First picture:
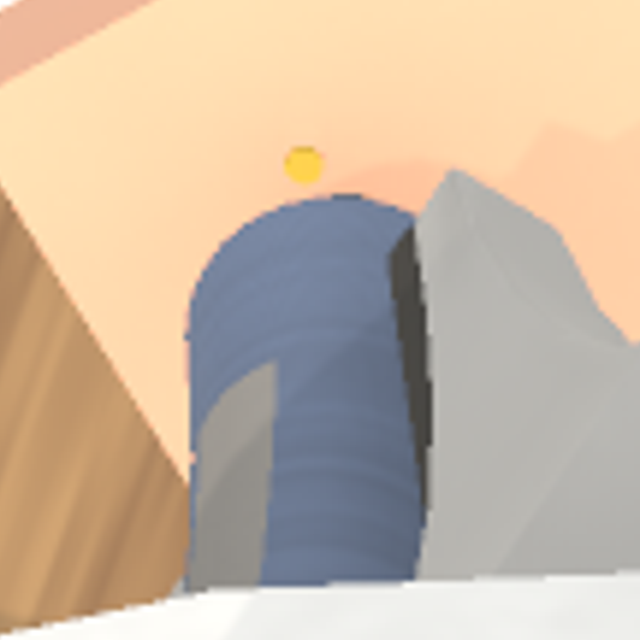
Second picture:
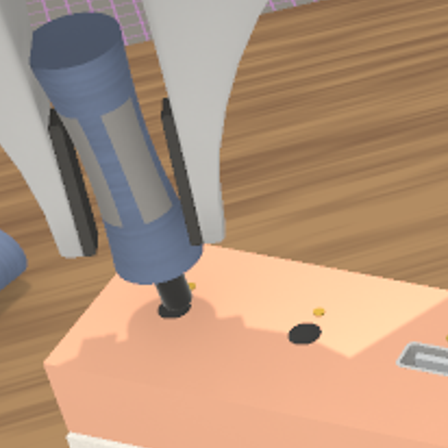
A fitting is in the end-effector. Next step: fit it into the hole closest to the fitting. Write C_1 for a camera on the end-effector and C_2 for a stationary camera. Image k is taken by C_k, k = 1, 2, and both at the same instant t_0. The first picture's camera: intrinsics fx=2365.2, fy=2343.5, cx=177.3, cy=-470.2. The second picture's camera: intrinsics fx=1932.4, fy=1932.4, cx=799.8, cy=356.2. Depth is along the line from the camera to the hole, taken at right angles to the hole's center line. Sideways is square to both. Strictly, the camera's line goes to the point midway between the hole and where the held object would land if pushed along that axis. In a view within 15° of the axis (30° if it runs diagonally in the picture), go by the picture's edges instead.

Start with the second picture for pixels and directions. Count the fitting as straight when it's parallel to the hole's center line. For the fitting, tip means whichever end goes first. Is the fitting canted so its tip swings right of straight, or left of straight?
Right
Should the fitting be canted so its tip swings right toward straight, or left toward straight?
Left
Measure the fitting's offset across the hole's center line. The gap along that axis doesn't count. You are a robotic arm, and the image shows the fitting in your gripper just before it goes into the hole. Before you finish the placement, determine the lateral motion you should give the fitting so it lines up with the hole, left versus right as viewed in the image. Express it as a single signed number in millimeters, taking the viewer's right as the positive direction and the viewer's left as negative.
-1 mm
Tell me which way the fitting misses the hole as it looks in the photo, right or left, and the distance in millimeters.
Right, 1 millimeter
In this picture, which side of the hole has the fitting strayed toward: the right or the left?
It has strayed toward the right.
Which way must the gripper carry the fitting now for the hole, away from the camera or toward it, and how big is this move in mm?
Toward the camera, 1 mm.
